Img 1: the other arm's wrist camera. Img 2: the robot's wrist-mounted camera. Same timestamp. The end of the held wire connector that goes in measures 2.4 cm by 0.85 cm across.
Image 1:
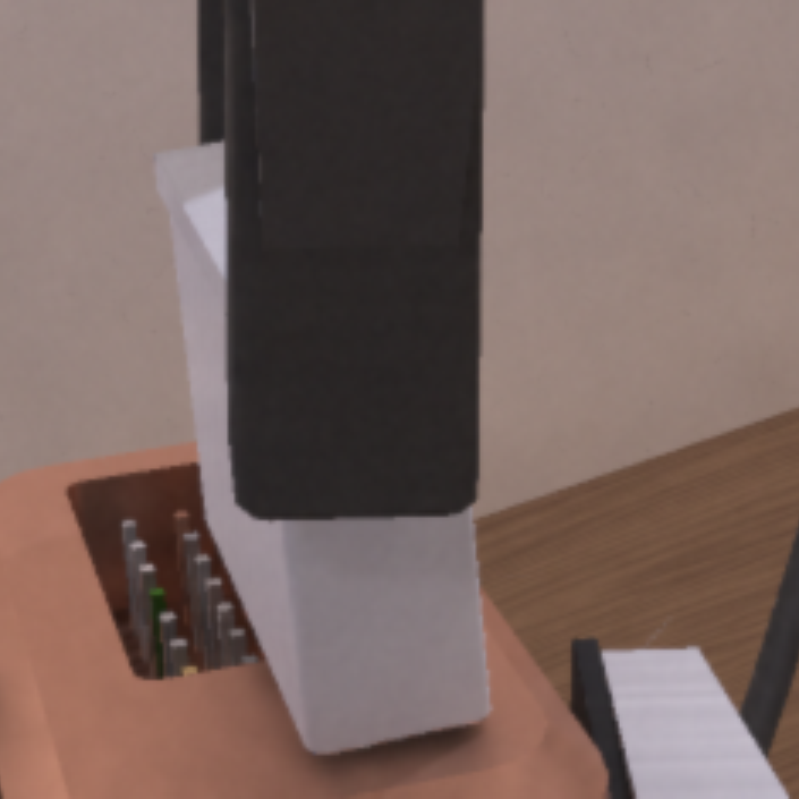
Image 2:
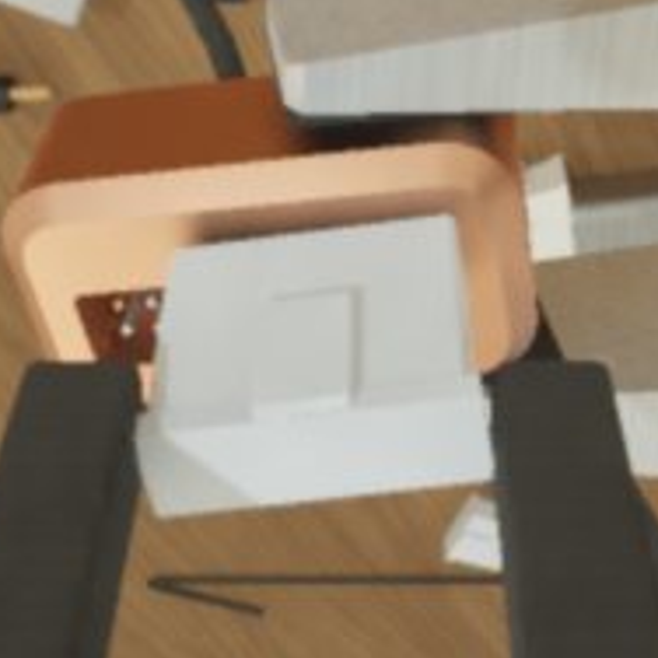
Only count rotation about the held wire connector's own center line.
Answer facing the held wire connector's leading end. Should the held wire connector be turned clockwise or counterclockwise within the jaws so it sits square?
Counterclockwise
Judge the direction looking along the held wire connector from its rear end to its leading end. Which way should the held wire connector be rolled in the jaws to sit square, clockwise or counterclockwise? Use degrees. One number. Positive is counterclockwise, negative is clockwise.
-9
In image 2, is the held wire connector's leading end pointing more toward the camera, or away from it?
Away
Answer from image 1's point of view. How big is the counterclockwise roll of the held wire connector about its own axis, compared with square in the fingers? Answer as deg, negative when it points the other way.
+9
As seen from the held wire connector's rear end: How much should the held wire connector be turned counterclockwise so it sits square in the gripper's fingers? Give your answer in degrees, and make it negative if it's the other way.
-9
